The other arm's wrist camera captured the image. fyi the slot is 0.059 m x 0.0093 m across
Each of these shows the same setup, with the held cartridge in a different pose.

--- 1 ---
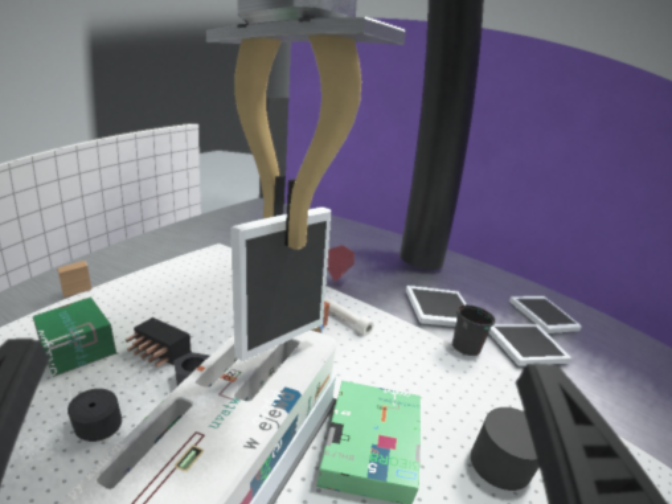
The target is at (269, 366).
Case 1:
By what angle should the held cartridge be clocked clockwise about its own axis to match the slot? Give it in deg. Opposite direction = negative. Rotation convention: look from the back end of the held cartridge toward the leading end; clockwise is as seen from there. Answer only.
-21.5

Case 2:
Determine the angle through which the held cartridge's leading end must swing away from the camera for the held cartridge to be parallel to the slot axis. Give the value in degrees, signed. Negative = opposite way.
+1.6

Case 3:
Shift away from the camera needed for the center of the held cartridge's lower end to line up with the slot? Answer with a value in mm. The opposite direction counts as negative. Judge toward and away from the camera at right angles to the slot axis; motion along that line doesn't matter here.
-6.9

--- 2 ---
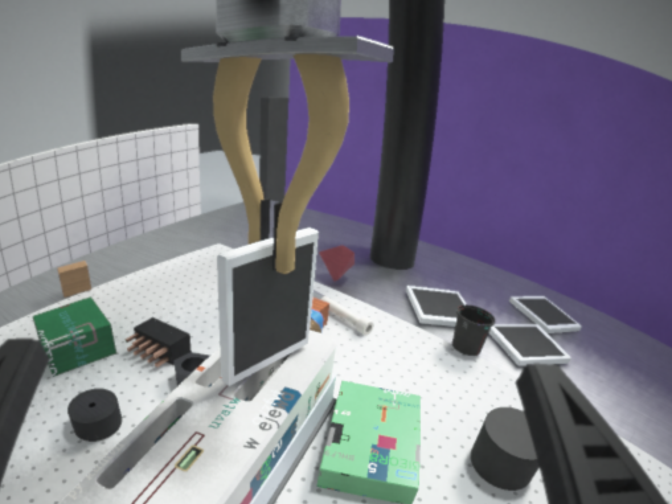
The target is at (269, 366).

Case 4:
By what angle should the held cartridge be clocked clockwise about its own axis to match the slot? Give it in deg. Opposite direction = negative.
-19.3

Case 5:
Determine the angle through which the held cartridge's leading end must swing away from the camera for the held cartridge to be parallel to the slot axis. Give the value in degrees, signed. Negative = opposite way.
-0.1

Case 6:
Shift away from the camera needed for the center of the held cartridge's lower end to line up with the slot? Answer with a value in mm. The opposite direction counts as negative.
-0.1

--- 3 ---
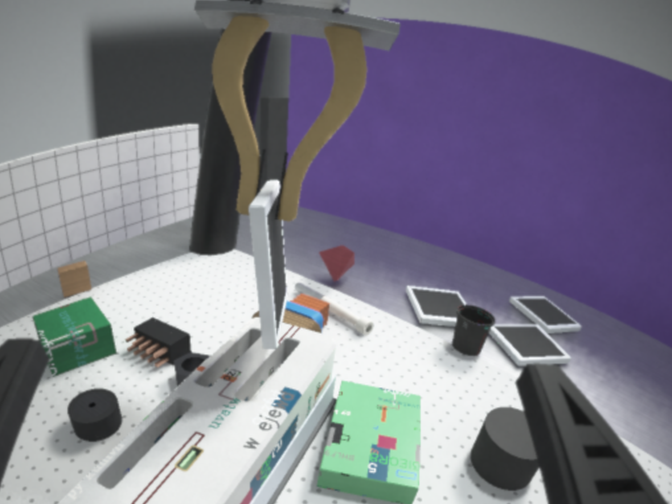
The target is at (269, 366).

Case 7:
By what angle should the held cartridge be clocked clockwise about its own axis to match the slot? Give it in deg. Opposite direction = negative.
+19.9

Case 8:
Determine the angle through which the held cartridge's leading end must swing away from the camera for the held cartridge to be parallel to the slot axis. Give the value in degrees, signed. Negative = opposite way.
+2.2

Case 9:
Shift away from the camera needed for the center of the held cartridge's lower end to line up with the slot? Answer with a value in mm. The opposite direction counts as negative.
-6.2

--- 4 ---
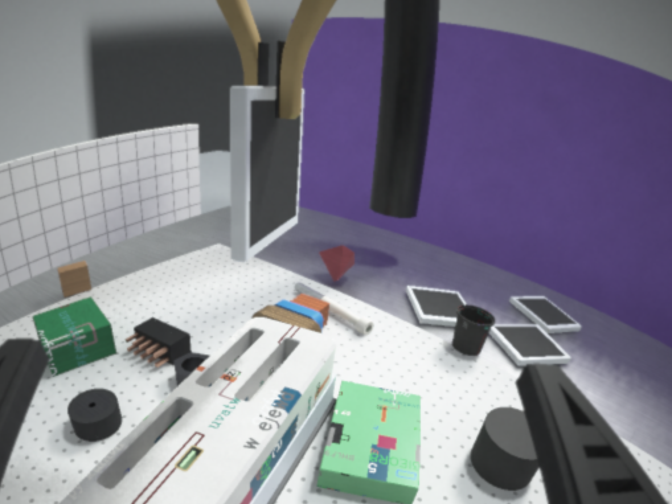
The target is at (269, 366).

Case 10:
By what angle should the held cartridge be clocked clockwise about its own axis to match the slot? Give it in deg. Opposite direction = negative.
+3.4

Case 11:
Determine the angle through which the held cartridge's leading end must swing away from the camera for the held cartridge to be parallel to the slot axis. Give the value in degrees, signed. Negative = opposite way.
0.0

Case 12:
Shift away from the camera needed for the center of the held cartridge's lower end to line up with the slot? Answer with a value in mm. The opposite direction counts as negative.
+4.7

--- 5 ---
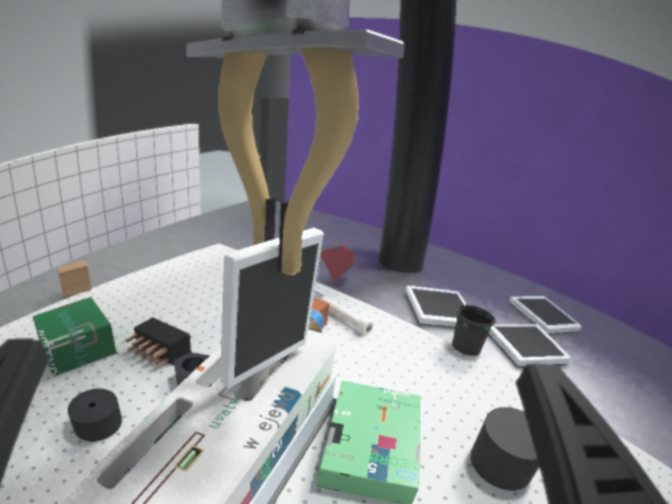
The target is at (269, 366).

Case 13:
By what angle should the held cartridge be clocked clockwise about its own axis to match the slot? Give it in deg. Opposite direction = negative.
-16.8

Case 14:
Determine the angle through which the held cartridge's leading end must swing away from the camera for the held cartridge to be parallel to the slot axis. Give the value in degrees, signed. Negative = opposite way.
-1.7

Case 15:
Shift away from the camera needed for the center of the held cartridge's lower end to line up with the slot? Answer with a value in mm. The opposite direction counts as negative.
+3.5

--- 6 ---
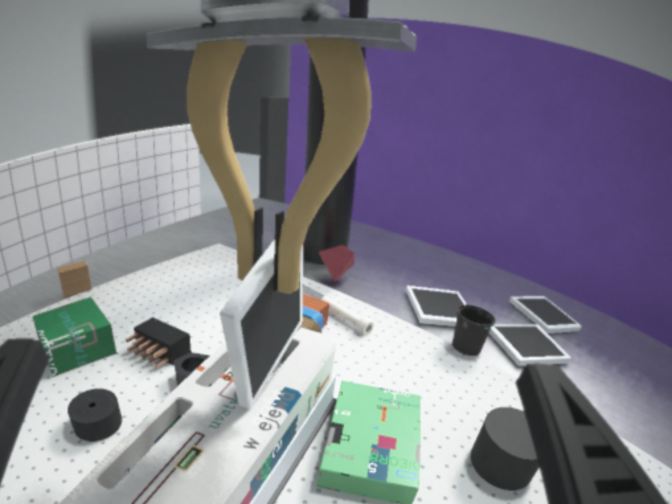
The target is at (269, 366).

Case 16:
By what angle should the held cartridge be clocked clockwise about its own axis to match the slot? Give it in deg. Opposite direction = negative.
-0.5

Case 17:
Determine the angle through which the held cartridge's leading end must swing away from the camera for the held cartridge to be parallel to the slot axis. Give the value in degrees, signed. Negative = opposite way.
-20.4

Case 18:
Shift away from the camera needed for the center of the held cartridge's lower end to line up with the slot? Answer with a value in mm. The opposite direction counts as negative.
+9.6

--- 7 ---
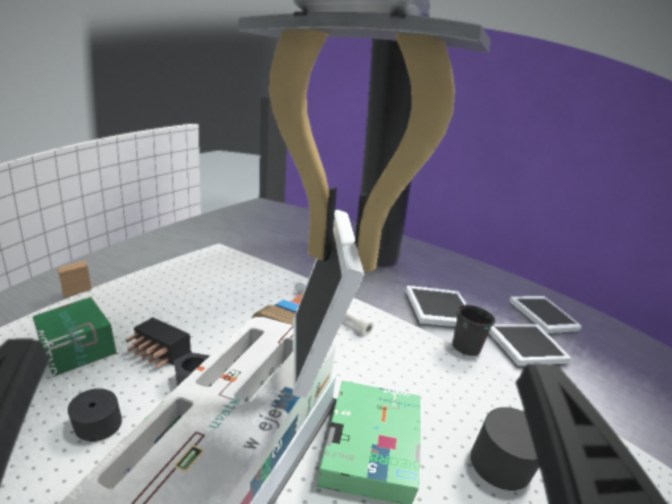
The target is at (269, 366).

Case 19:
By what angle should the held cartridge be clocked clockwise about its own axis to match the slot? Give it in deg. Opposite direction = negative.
+25.1

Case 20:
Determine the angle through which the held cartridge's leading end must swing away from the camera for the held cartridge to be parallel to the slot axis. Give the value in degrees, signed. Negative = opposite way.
-5.7

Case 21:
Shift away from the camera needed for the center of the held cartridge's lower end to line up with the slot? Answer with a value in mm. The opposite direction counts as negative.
+9.9
